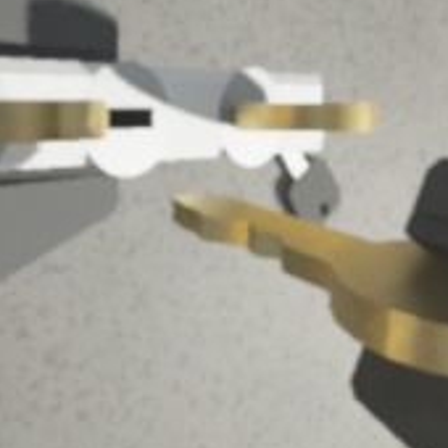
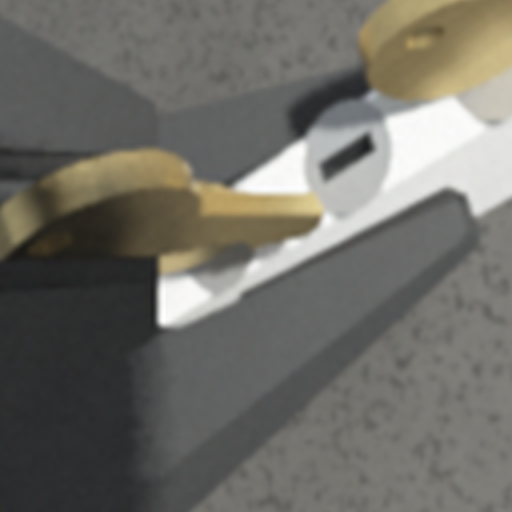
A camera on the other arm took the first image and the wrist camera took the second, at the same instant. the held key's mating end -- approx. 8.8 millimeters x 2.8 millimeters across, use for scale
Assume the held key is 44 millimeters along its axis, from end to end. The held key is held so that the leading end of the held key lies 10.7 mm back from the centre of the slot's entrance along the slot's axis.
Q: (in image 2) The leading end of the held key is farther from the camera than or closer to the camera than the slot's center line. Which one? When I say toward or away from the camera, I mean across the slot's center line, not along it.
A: Closer
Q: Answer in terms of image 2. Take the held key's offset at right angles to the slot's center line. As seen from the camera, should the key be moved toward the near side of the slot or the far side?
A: far
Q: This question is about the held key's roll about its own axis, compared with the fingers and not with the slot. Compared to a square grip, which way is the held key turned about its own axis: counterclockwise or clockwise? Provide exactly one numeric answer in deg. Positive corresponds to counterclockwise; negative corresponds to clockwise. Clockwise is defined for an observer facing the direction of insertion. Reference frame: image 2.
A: 30
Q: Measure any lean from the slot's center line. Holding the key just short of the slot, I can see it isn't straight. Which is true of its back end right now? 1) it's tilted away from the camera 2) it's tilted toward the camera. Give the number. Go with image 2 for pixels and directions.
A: 2
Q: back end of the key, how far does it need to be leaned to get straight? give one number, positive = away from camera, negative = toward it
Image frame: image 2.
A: +5°
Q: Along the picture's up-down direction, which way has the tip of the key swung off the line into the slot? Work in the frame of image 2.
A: Upward
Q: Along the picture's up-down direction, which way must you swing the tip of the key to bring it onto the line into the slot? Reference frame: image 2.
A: Downward
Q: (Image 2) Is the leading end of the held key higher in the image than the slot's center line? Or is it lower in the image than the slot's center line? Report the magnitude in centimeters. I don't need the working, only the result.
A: Lower, 0.87 cm
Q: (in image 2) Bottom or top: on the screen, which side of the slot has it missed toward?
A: bottom
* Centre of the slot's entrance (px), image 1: (128, 118)
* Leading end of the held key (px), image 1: (180, 206)
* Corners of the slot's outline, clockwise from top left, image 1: (99, 106), (154, 106), (154, 129), (99, 130)
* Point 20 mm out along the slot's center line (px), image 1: (245, 118)
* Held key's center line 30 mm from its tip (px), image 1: (413, 286)
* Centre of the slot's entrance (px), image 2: (346, 157)
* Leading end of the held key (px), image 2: (309, 222)
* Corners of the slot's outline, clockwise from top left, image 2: (317, 163), (369, 129), (376, 150), (324, 184)
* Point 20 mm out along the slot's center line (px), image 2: (237, 128)
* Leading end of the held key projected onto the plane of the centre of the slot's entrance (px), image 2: (364, 232)
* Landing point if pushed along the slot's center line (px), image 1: (122, 199)
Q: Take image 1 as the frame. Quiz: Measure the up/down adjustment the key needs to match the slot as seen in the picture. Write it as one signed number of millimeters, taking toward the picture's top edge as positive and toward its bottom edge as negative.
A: +10.3 mm
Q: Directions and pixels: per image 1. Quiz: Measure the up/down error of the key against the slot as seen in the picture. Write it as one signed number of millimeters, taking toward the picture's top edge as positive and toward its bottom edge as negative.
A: -10.3 mm
